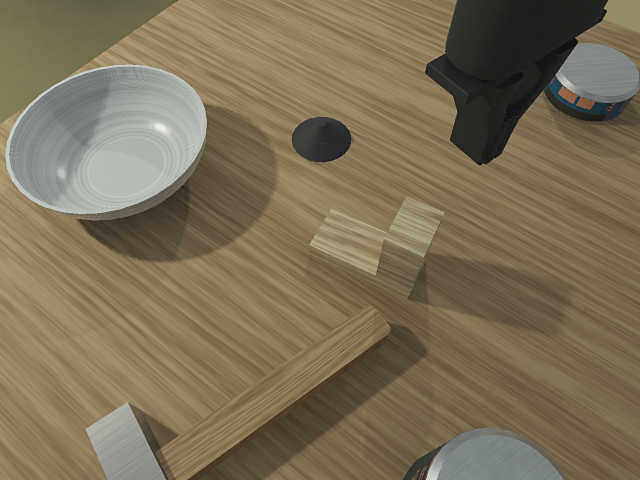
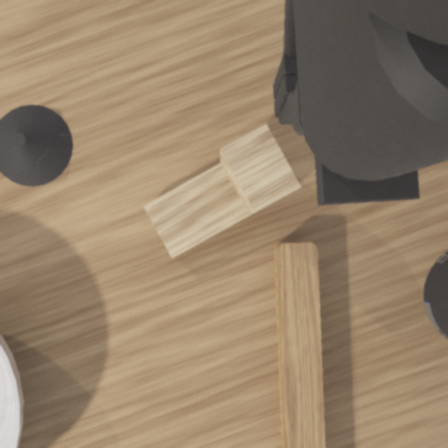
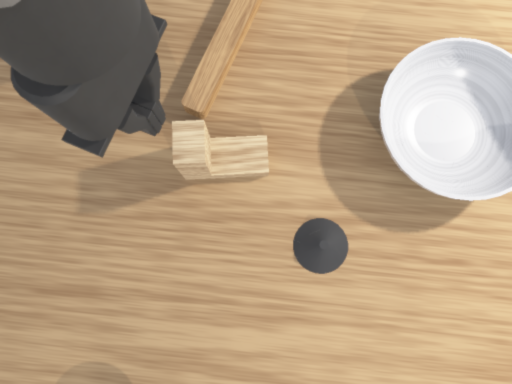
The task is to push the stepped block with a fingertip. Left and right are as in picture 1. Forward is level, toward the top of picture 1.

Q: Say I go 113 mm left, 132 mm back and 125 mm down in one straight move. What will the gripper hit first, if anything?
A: Nothing
